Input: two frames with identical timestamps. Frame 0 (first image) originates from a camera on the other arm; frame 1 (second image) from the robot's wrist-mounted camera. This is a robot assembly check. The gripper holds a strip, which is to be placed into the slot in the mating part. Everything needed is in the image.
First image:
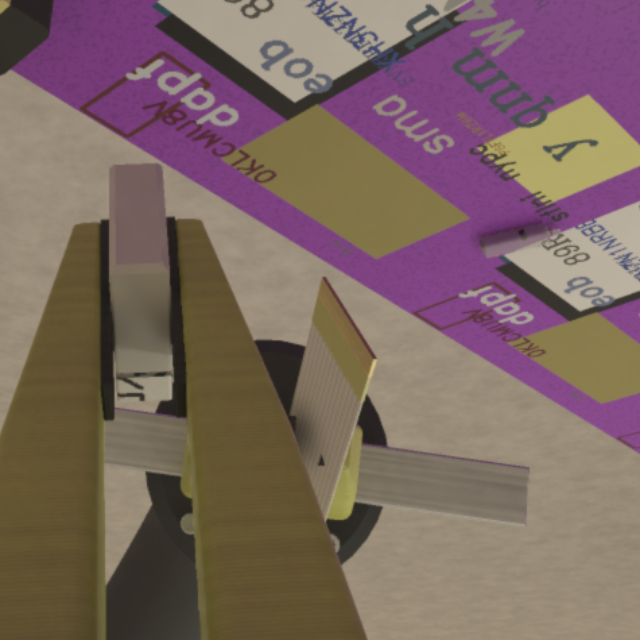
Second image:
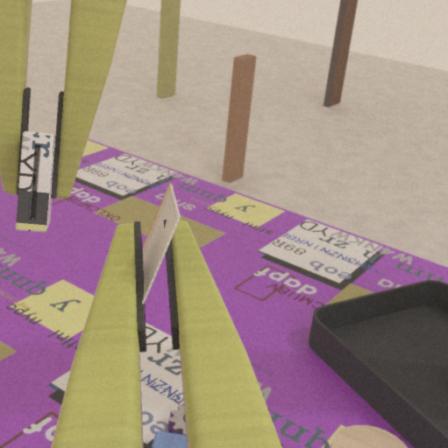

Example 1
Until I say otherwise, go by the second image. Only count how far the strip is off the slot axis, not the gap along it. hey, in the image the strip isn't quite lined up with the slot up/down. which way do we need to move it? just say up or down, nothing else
up

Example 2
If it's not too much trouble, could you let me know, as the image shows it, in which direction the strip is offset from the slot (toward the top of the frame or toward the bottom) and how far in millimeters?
Toward the bottom of the frame, 8.7 mm

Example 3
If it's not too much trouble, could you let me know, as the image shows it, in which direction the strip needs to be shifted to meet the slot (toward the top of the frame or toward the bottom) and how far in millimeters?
Toward the top of the frame, 8.7 mm

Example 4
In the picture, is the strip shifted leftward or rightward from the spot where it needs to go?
It's shifted rightward.

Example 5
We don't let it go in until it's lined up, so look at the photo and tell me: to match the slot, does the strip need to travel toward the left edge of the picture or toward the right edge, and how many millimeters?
Toward the left edge, 31.4 mm

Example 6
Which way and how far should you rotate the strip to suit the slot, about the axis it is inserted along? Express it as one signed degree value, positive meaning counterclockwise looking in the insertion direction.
+16.5°

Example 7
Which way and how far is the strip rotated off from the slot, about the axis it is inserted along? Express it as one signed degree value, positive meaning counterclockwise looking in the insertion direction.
-16.5°

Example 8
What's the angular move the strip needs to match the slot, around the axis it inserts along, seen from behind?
16.5 degrees counterclockwise

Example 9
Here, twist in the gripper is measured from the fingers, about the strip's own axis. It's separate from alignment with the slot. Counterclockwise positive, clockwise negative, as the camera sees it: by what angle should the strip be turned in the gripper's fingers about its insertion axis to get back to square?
25.8°

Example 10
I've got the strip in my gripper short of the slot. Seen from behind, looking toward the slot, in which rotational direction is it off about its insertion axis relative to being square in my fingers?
Clockwise

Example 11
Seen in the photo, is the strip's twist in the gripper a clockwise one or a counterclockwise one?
It's a clockwise twist.

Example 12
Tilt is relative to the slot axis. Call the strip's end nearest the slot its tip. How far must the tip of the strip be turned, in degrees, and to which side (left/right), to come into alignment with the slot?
5.7 degrees, left

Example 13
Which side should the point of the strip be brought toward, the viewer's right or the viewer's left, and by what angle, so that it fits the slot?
The viewer's left, 5.7°

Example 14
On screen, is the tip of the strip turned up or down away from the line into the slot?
up

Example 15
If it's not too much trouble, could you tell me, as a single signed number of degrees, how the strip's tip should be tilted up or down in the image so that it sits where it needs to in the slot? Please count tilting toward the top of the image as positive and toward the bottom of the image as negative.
-4.8°
